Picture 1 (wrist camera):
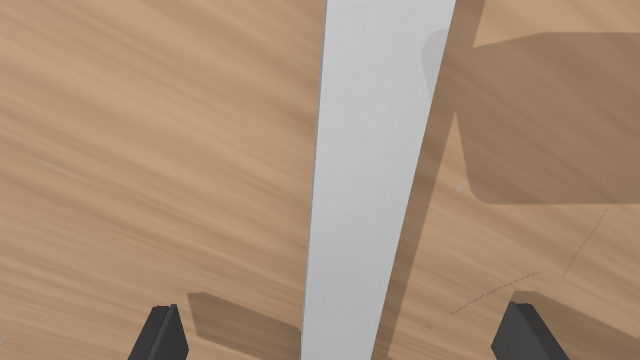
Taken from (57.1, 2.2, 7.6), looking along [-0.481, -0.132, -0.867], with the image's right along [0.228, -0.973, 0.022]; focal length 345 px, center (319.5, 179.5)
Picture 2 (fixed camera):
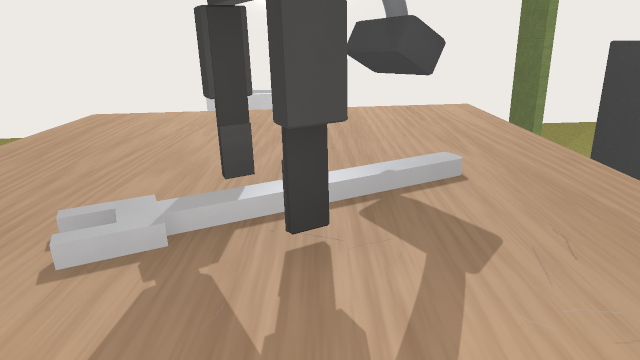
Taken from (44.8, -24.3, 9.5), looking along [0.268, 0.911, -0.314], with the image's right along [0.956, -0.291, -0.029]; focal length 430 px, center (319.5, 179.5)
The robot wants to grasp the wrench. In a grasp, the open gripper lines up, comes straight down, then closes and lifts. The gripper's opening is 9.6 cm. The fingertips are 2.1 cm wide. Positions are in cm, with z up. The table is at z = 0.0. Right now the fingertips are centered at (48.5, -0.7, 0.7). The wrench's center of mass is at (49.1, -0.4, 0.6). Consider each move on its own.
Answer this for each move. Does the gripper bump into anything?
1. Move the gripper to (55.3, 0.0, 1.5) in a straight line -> No.
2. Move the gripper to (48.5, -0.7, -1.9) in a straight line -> Yes.
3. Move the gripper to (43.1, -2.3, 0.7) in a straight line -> No.
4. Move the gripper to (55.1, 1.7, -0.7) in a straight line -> Yes.
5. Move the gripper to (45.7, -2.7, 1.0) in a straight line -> No.
